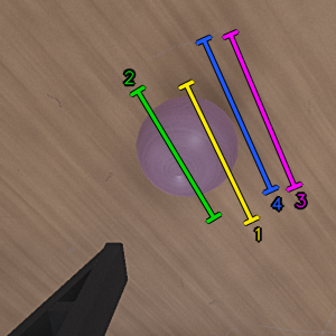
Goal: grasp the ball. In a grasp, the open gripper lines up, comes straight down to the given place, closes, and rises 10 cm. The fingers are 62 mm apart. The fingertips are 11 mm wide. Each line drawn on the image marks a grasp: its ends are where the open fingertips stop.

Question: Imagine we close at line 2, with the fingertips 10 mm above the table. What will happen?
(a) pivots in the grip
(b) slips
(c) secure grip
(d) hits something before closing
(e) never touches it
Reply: c
